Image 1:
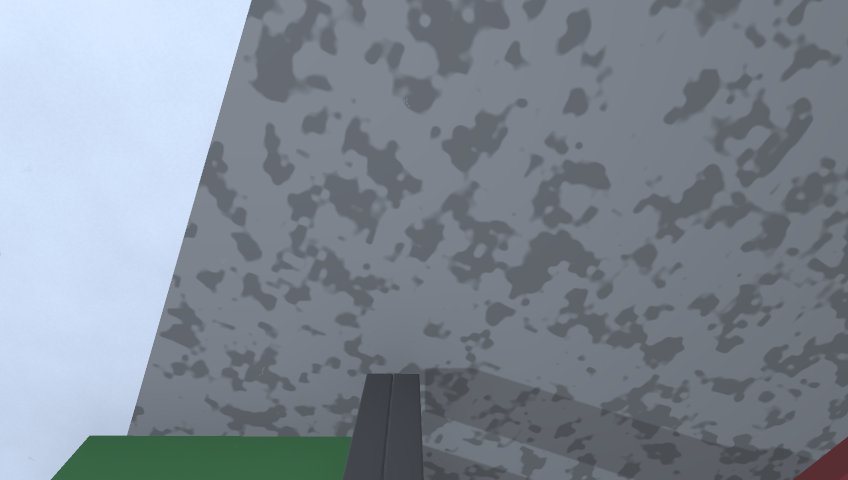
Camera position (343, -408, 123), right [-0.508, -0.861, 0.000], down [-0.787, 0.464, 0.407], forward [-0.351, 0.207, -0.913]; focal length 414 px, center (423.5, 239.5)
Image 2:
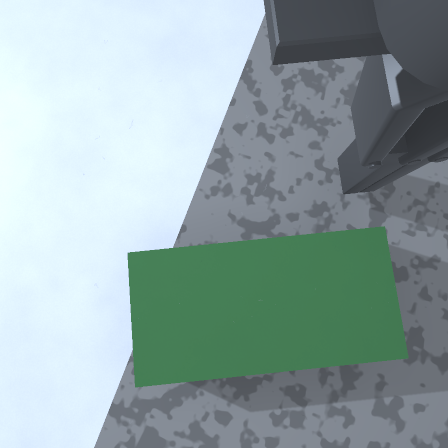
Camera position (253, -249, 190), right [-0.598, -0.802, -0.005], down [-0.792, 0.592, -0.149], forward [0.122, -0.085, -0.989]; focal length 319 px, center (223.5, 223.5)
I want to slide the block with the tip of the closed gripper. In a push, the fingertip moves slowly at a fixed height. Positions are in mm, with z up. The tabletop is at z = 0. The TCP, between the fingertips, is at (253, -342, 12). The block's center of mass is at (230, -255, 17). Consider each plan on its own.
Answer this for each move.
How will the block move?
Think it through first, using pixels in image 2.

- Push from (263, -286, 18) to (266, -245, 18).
Center of mass: (260, 300)
Path: (268, 217) to (206, 257)
Looking along the push, its line passes 35 mm right of the center of mass.
Pushing on the right turns it counterclockwise.
Answer: It slides, and turns counterclockwise by about 10° (seen from above).

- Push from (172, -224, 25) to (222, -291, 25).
Center of mass: (260, 300)
Path: (285, 442) to (327, 272)
Looking along the push, its line passes 28 mm right of the center of mass.
Pushing on the right turns it counterclockwise.
Answer: It slides, and turns counterclockwise by about 40° (seen from above).
